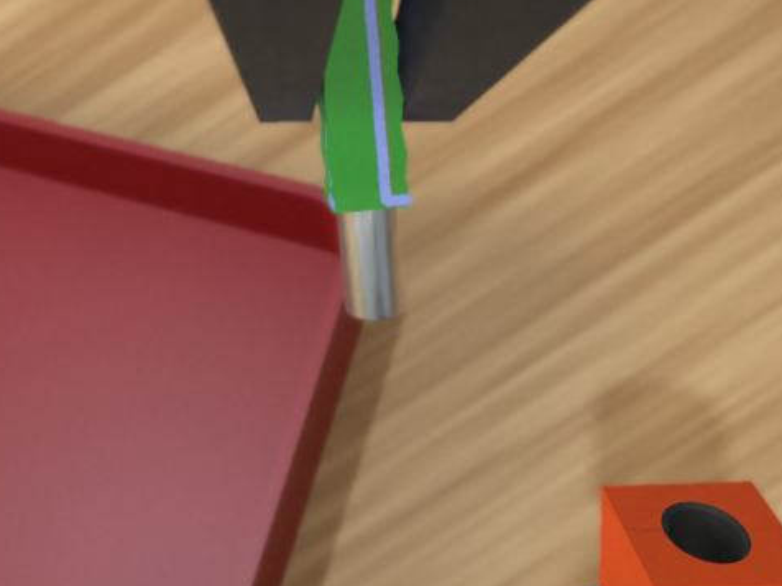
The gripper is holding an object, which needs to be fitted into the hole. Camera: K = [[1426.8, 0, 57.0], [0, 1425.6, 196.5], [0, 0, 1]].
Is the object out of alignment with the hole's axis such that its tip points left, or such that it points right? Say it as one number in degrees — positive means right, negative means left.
4
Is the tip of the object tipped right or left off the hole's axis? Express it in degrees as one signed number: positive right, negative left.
4
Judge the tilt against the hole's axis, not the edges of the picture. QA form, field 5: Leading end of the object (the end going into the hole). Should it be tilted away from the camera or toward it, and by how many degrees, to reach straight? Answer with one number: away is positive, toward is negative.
11°
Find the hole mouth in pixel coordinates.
(705, 531)
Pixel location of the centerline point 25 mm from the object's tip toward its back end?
(351, 31)
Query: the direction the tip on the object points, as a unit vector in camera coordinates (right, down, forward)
[0.11, 0.99, 0.11]
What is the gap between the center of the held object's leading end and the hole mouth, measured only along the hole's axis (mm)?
20.6 mm
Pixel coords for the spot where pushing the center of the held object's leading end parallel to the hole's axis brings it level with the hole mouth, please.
(381, 511)
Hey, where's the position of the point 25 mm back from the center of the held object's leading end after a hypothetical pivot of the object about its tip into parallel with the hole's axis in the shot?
(366, 37)
